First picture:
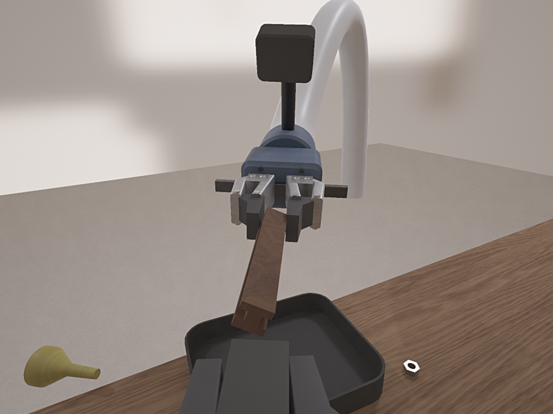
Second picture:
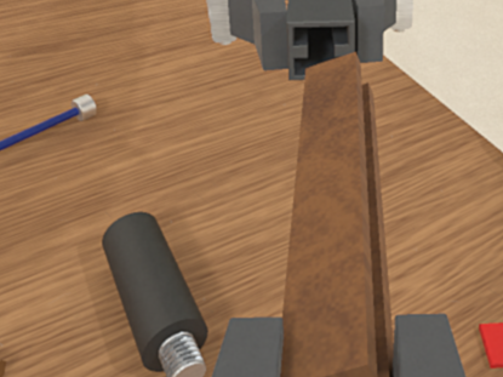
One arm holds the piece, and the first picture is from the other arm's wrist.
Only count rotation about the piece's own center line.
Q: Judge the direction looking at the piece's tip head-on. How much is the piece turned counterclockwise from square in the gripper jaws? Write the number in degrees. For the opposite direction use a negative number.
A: -21

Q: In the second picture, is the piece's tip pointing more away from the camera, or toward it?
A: away
